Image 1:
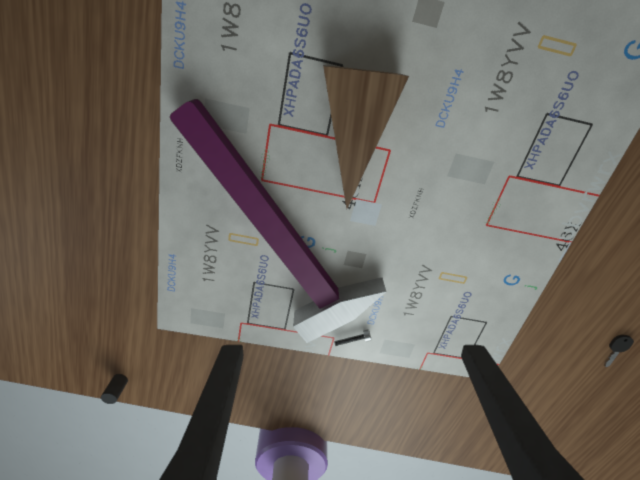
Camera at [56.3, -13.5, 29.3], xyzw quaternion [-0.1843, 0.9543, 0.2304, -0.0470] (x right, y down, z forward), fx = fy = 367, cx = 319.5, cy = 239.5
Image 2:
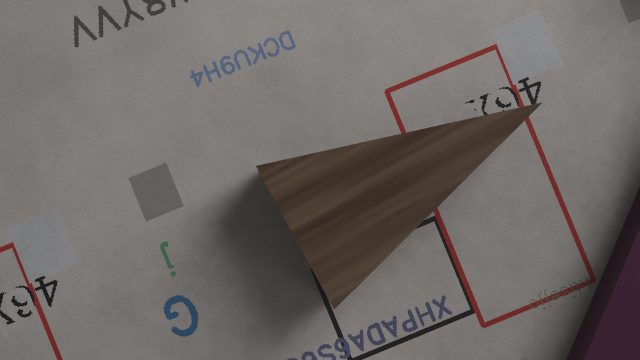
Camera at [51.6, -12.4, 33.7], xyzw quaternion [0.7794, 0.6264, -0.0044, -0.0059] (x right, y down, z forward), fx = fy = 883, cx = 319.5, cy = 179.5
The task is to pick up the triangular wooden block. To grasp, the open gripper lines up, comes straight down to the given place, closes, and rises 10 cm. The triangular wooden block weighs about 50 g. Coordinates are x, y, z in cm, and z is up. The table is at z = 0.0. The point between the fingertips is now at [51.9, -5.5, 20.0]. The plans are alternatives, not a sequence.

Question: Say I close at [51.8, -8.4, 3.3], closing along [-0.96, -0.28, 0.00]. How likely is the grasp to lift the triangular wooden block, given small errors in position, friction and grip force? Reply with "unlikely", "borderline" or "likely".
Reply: unlikely

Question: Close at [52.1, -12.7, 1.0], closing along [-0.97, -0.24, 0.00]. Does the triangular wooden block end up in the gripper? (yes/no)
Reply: yes

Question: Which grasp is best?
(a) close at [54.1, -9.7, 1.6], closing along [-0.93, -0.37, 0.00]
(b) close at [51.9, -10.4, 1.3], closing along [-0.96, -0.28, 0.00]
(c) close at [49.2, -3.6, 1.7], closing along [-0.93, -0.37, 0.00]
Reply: (b)

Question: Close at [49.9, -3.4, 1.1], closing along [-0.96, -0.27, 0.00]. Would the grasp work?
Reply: No

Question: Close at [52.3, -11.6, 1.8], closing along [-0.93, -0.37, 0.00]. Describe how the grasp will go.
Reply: It's held firmly, and lifts cleanly.

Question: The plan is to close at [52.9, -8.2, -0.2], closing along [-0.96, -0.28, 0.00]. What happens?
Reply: A finger hits the table on the way in.

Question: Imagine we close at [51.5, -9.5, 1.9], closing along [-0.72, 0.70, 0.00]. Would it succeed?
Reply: No.

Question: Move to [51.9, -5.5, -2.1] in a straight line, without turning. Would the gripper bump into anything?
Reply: Yes.

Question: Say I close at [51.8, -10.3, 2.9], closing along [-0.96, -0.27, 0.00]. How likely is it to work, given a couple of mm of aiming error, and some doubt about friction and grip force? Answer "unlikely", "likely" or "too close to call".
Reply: too close to call
